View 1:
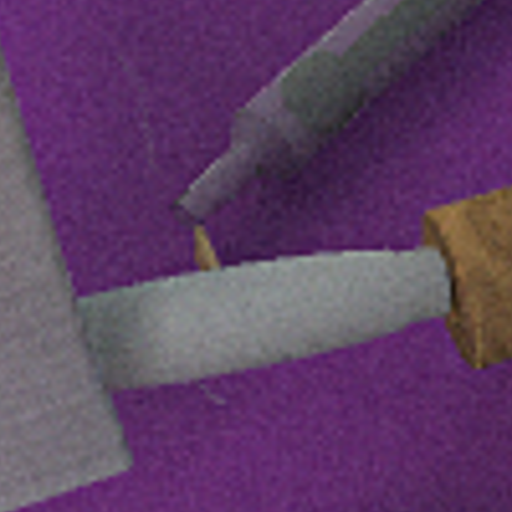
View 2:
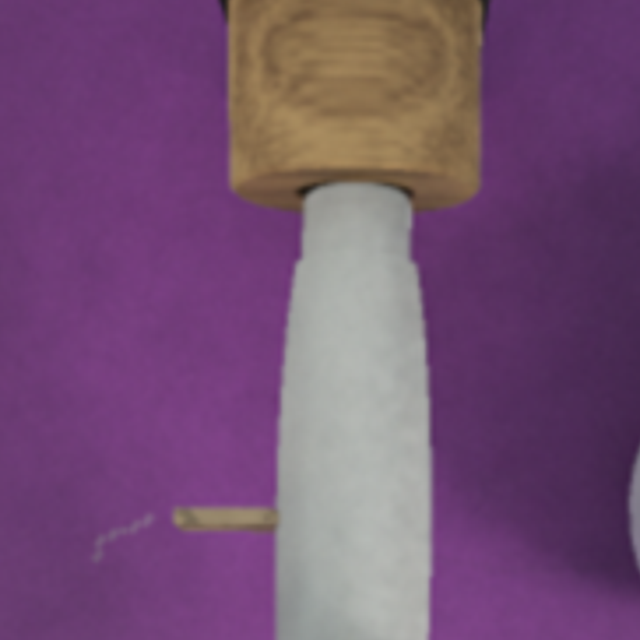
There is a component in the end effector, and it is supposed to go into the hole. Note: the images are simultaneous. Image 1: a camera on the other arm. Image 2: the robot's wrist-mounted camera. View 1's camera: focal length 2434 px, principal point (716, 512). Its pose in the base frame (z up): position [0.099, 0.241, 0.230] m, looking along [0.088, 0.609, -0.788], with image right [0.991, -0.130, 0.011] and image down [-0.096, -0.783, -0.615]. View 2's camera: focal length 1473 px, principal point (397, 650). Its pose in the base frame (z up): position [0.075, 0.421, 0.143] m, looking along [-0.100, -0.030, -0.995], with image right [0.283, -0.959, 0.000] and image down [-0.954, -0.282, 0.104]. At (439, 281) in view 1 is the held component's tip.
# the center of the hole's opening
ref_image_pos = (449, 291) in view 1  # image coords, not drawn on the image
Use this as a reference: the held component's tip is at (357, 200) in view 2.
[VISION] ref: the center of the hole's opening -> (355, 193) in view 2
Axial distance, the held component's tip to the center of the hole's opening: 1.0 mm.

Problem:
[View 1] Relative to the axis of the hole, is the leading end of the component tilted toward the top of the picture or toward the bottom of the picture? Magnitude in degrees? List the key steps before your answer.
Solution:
Leading end at (439, 281)
30 mm back along its center line: (172, 330)
If it were straight, that would be at (177, 361)
The difference has a component of 30.7 px toward the top of the picture
At about 9.41 px/mm, that's 30.7 / 9.41 = 3.3 mm
Its rear end leans asin(3.3 / 30) = 6° that way, so its leading end points toward the bottom of the picture
Final answer: 6° down
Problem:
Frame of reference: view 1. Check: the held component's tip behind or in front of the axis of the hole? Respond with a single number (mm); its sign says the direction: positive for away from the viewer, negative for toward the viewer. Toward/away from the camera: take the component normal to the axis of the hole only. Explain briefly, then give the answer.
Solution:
View 1: leading end at (439, 281), hole at (449, 291)
View 2: leading end at (357, 200), hole at (355, 193)
Let g be the gap along the axis, d the offset away from view 1's camera, and s the offset downward in view 1
s ≈ -1.4 mm
In view 1 it looks 0.6 mm out along the axis: 0.98 g + 0.18 d = 0.6
In view 2 it looks 0.2 mm across the axis (right is positive): -0.65 d + 0.76 s = 0.2
Solving: g = 1.0 mm, d = -1.9 mm
Final answer: -1.9
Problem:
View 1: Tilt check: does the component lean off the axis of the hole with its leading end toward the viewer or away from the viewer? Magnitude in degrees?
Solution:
6° away
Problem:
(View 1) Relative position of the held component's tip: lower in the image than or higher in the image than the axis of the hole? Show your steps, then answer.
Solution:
Leading end at (439, 281), hole at (449, 291)
Gap along the axis ≈ 1.0 mm
Pushed straight in, it lands at (448, 278)
Its miss has a component of 12.6 px toward the top of the picture
Scale that way ≈ 9.04 px/mm
Offset = 12.6 / 9.04 = 1.4 mm
Final answer: Higher
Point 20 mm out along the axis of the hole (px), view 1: (277, 344)
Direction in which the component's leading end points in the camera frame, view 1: [0.91, -0.21, 0.37]
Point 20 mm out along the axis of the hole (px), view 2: (355, 463)
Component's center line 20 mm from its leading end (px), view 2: (354, 472)
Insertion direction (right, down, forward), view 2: [0.00, -0.99, -0.10]
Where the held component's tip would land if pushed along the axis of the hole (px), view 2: (357, 187)
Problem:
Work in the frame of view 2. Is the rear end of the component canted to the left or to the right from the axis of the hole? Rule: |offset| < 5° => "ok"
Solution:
ok
